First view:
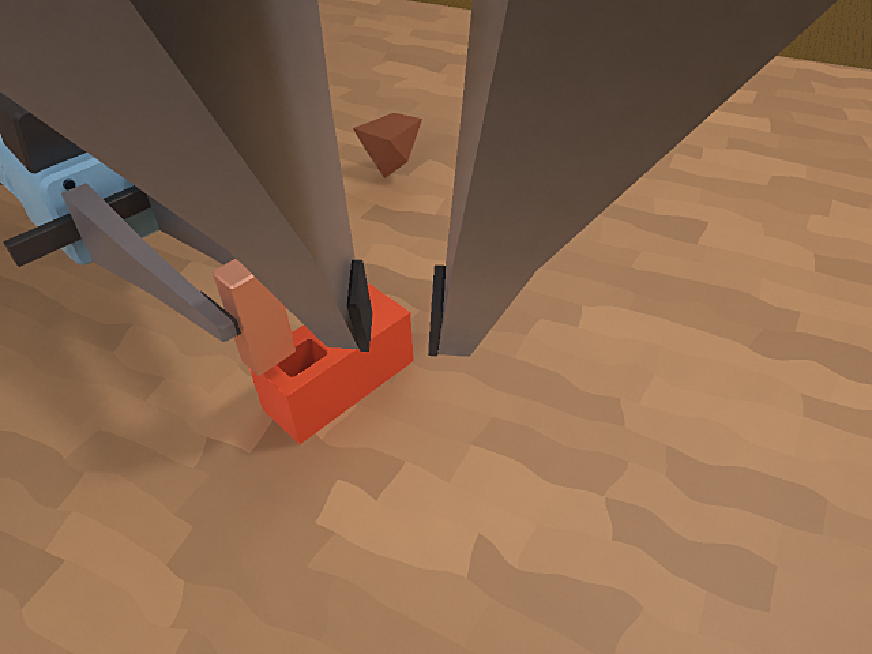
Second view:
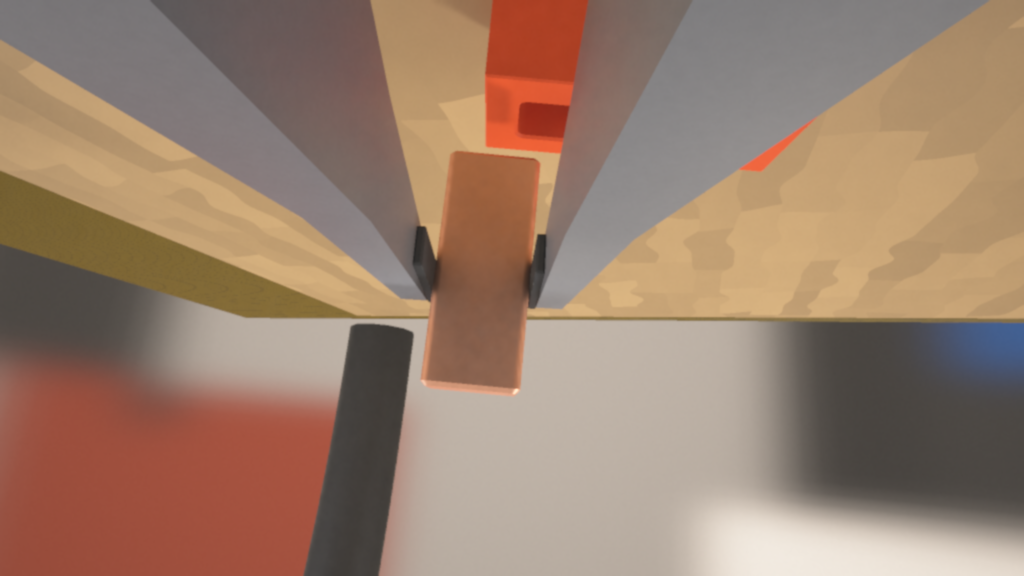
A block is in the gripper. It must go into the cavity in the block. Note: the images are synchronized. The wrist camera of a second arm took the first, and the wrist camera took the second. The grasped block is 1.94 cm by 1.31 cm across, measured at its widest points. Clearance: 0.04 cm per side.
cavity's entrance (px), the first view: (300, 356)
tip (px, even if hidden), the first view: (269, 356)
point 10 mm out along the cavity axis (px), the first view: (297, 340)
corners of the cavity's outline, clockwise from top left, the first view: (272, 360), (309, 336), (329, 352), (291, 377)
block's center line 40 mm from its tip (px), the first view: (248, 285)
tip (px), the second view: (495, 166)
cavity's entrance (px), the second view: (562, 124)
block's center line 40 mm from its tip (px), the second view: (476, 344)
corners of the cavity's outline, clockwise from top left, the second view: (519, 102), (613, 111), (600, 144), (516, 136)
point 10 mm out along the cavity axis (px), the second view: (560, 164)
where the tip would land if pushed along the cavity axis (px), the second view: (499, 120)
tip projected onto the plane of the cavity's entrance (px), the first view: (274, 374)
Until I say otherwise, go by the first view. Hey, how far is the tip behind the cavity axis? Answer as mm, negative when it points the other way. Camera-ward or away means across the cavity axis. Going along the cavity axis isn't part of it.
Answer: -6.7
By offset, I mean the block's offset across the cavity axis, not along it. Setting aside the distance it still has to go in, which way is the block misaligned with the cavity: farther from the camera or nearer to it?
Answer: Nearer
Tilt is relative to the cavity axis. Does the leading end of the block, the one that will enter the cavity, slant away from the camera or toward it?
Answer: away
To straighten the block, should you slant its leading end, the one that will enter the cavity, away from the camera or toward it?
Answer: toward
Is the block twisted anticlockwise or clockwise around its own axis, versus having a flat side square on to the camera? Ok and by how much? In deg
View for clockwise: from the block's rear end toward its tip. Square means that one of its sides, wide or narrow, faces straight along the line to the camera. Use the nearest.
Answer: anticlockwise, 25 deg
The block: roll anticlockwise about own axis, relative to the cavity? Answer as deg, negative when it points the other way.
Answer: 1
